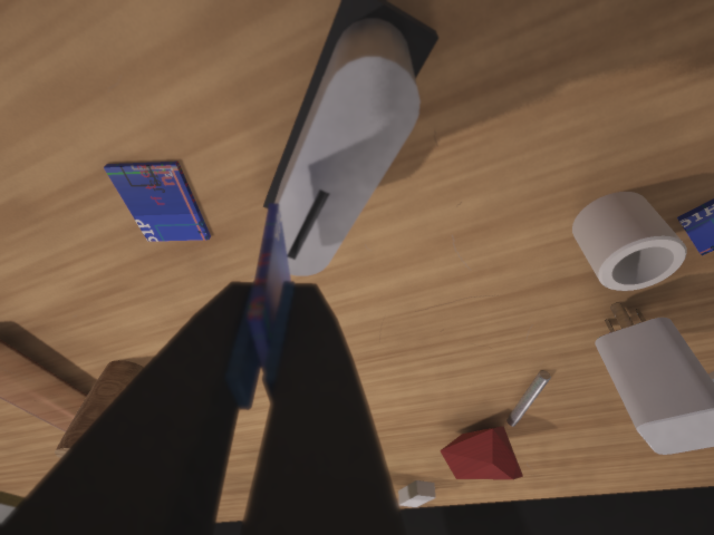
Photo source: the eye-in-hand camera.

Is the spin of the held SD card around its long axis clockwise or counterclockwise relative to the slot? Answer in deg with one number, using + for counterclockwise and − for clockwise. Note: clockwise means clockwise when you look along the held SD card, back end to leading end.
26

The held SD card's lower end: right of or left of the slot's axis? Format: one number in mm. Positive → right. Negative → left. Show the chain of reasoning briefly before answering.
Leading end at (281, 247), slot at (306, 227)
Gap along the axis ≈ 9.8 mm
Pushed straight in, it lands at (287, 220)
Its miss has a component of 19.5 px left
Scale that way ≈ 4.03 px/mm
Offset = 19.5 / 4.03 = 4.8 mm
Answer: -4.8

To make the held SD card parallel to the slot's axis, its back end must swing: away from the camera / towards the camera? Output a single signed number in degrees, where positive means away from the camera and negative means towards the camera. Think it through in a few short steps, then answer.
Leading end at (281, 247)
20 mm back along its center line: (273, 311)
If it were straight, that would be at (264, 316)
The difference has a component of 5.4 px towards the camera
At about 3.06 px/mm, that's 5.4 / 3.06 = 1.8 mm
Its back end leans asin(1.8 / 20) = 5° that way, so its leading end points away from the camera
Answer: 5

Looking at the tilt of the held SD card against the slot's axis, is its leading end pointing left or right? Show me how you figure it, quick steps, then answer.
Leading end at (281, 247)
20 mm back along its center line: (273, 311)
If it were straight, that would be at (264, 316)
The difference has a component of 7.9 px right
At about 5.26 px/mm, that's 7.9 / 5.26 = 1.5 mm
Its back end leans asin(1.5 / 20) = 4° that way, so its leading end points left
Answer: Left

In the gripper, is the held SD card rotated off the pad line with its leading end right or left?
Left
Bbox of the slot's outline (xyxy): [286, 189, 330, 259]
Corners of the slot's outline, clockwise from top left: (319, 189), (330, 193), (295, 259), (286, 256)
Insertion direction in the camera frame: [0.03, -0.71, 0.70]
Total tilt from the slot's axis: 7°
